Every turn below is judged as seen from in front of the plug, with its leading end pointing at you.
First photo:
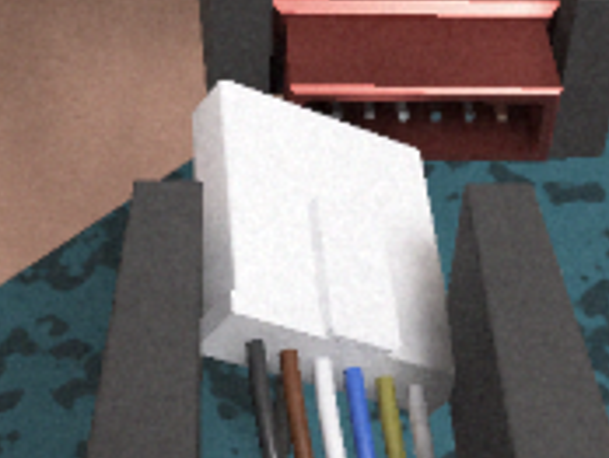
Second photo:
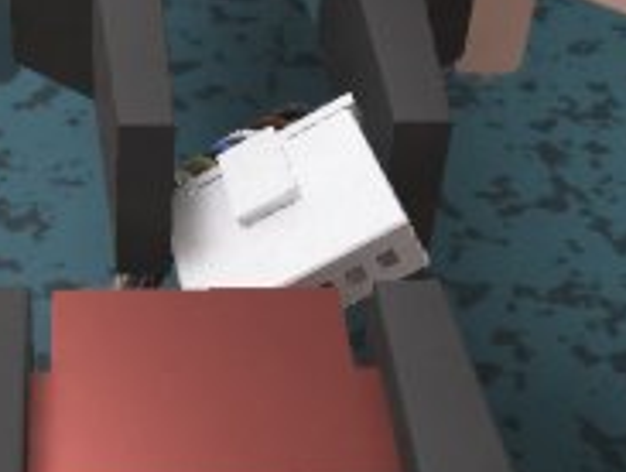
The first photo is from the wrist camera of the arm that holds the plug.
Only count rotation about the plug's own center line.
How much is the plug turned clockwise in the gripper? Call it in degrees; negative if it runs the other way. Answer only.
-30.2

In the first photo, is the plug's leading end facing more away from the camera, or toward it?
Away

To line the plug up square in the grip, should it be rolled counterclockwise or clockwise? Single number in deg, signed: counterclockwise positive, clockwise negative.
-30.2
